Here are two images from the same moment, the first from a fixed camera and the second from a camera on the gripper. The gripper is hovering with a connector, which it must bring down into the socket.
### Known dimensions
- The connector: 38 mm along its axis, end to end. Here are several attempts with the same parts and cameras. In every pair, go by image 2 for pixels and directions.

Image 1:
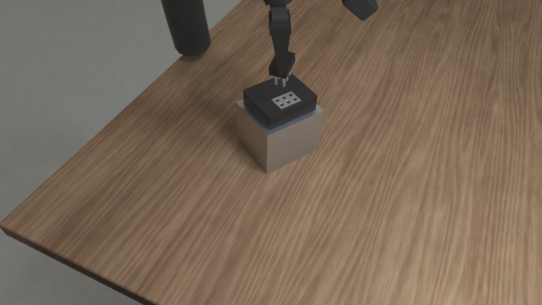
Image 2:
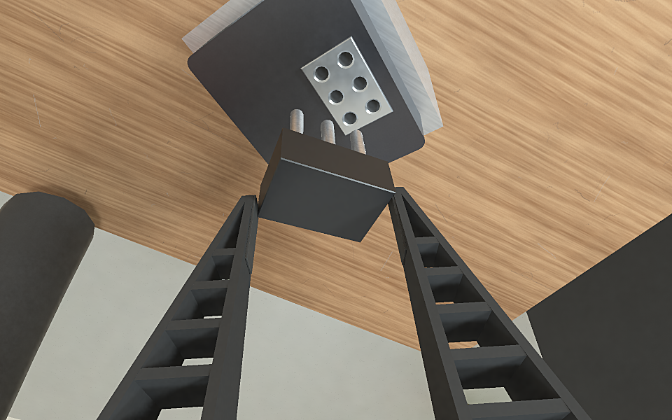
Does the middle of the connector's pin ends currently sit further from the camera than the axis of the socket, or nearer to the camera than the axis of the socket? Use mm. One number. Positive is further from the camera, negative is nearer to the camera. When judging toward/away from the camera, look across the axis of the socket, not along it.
7

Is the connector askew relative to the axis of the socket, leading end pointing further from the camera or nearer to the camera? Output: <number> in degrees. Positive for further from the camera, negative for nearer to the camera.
-3

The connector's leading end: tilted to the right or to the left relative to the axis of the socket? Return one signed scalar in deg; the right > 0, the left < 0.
-9
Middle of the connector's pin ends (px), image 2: (321, 137)
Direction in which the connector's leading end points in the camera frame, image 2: [-0.05, -0.69, 0.72]

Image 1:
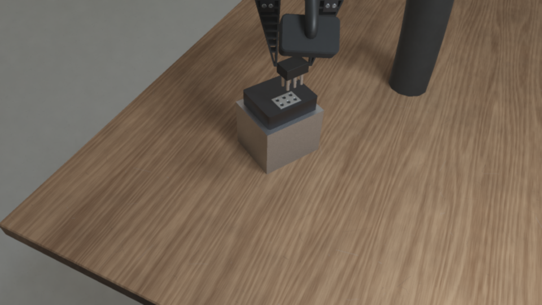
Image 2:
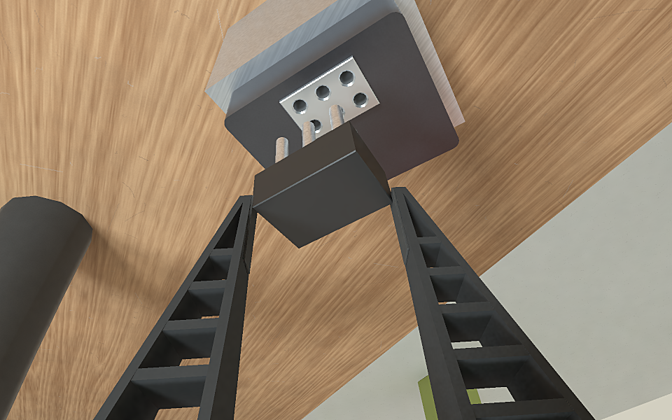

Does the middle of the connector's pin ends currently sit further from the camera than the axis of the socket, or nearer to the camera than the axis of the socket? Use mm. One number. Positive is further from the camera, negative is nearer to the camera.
-2

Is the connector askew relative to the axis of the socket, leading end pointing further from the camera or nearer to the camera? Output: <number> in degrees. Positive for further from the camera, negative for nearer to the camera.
0

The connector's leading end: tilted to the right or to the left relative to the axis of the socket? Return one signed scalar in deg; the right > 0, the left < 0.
-1
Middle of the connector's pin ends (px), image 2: (316, 137)
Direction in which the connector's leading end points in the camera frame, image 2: [-0.09, -0.69, 0.72]

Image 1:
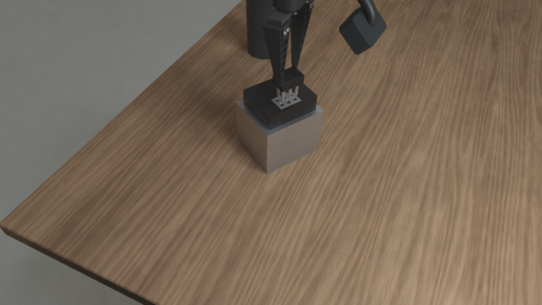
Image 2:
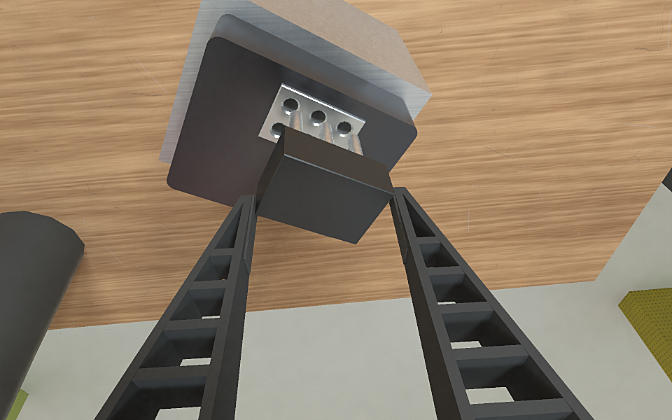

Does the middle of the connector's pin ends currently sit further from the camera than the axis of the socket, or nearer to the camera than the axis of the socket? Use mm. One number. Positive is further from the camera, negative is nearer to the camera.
-2

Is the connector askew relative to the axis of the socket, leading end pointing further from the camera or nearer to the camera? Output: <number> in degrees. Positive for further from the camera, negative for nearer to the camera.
1

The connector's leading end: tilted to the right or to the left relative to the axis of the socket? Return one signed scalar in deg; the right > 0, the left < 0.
-1
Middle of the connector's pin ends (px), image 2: (318, 140)
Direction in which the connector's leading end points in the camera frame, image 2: [-0.07, -0.66, 0.75]

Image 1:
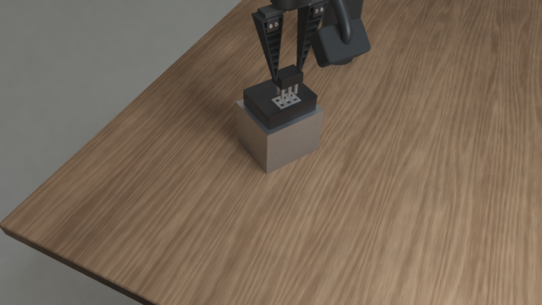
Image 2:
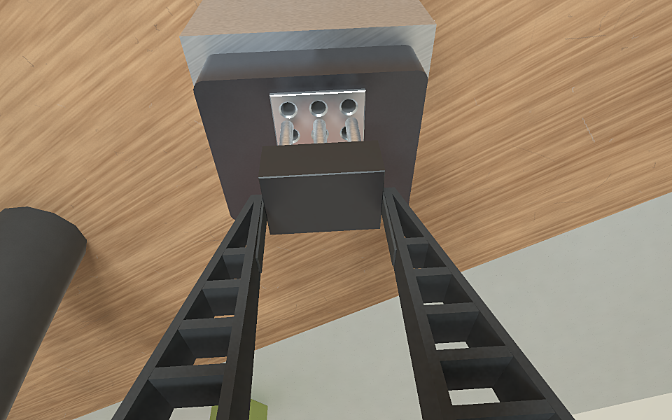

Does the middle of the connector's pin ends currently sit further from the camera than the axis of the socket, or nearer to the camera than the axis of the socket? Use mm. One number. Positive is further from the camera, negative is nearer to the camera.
0

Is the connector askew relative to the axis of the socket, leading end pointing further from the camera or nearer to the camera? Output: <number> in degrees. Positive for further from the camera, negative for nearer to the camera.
0

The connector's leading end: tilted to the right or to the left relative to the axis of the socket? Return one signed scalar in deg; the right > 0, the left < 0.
0
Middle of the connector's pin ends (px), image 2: (320, 138)
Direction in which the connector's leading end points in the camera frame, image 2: [-0.05, -0.69, 0.72]

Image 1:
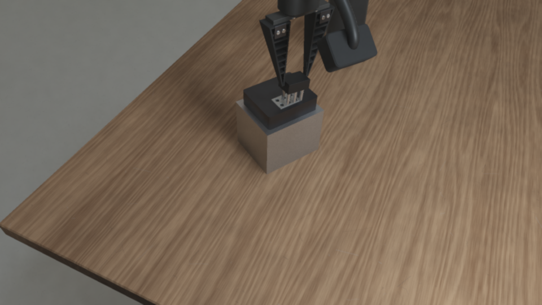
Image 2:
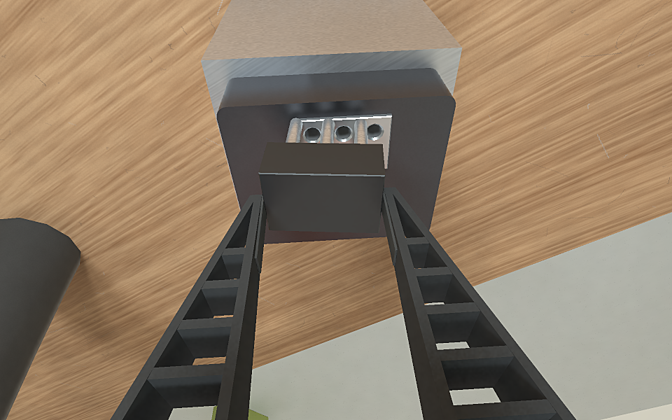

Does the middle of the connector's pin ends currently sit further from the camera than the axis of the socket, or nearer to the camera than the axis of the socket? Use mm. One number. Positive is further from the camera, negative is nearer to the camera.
-6

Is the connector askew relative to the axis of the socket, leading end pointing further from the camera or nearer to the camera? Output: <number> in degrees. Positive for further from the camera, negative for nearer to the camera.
-1

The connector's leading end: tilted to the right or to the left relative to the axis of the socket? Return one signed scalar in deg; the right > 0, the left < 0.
6
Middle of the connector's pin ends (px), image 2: (328, 137)
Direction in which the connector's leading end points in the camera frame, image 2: [0.05, -0.69, 0.72]

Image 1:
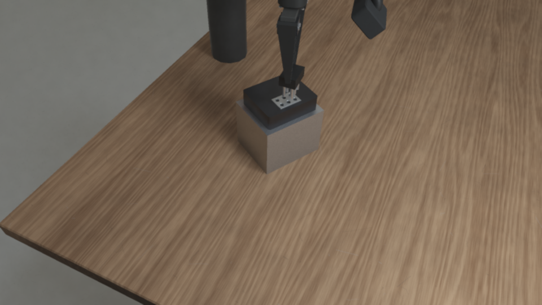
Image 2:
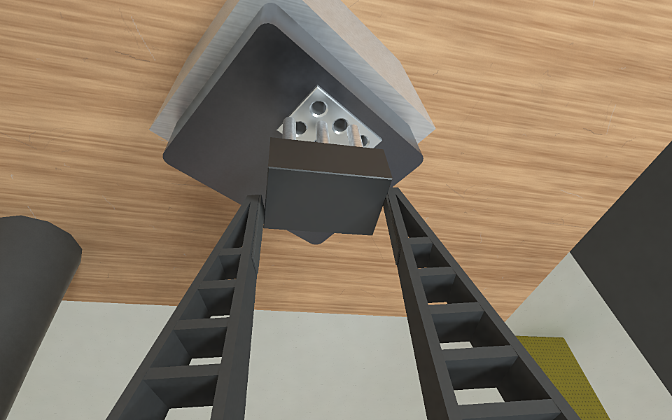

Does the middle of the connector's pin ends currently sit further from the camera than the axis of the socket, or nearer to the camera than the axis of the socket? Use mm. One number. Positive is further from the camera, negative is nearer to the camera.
-6

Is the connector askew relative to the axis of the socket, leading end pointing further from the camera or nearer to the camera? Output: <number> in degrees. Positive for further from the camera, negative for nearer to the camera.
0

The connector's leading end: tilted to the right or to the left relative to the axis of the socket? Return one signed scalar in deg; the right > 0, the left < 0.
0
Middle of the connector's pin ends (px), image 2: (319, 139)
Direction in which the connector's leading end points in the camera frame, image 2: [-0.08, -0.67, 0.74]
